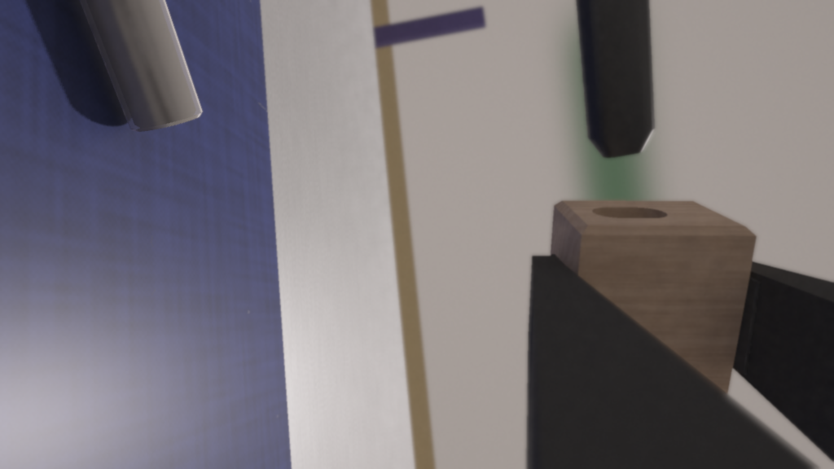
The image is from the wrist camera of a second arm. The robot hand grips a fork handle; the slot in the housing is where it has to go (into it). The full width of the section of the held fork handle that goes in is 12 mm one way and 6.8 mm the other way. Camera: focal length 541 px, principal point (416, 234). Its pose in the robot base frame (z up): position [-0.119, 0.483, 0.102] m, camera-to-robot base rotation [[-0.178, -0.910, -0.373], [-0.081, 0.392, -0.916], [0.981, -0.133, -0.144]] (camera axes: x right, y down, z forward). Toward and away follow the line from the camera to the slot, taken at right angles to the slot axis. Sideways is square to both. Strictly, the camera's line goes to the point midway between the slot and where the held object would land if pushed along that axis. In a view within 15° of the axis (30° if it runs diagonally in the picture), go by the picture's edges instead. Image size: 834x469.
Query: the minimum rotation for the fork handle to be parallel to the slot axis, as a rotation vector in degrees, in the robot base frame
[-1, -10, -3]
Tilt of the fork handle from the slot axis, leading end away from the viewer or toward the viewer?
Away
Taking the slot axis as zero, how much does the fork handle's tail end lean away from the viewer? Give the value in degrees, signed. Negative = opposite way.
-6
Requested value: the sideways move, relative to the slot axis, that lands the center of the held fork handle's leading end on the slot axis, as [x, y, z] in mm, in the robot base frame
[-0.6, -1.2, 2.8]
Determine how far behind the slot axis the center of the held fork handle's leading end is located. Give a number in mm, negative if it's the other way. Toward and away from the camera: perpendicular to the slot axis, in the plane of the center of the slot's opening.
-2
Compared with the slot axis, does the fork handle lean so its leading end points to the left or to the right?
Right
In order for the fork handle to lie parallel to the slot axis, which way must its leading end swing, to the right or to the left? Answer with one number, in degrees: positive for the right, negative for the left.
-9
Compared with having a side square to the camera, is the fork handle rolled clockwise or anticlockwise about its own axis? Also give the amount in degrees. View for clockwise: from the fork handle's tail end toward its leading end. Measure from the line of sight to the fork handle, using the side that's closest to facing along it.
Anticlockwise, 18°
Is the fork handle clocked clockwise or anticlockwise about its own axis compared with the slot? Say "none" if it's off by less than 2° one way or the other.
none
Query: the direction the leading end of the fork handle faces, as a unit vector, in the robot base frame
[-1.00, 0.06, 0.01]
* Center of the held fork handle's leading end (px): (622, 153)
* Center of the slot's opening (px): (629, 212)
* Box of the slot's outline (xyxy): [592, 207, 667, 218]
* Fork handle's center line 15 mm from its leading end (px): (616, 71)
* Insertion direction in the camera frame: [0.00, 0.96, 0.28]
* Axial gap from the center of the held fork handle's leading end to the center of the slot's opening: 12 mm
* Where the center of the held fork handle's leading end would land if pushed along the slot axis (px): (615, 213)
